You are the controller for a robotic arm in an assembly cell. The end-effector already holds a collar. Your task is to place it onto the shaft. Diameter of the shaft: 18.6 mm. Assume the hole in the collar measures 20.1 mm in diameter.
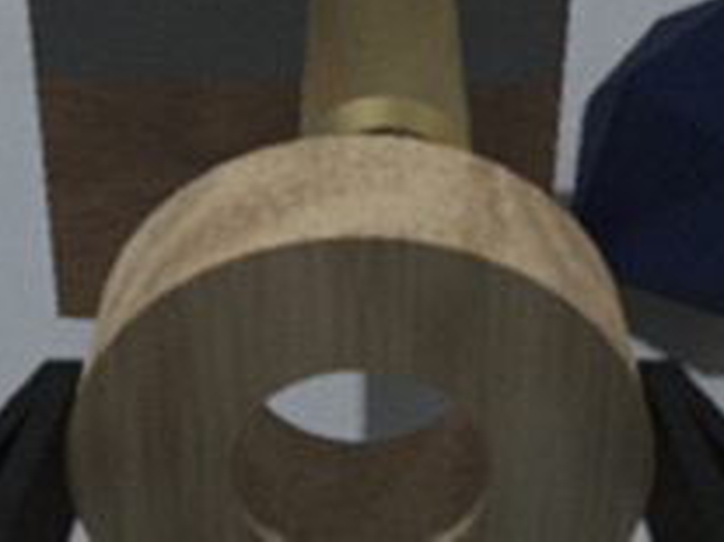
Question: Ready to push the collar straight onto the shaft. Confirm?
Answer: Not yet. Move the collar 2.3 mm right and 1.2 mm away from the camera. Then guide it straight on.
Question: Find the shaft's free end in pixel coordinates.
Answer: [384, 184]
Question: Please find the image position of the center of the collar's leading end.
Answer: [360, 352]
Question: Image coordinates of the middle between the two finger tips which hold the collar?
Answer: [360, 430]
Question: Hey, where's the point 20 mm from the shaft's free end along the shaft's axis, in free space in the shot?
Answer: [387, 352]
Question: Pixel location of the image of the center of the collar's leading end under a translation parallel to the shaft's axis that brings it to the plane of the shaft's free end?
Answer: [362, 174]
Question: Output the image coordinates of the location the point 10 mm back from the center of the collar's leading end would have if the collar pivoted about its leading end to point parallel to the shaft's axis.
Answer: [358, 463]
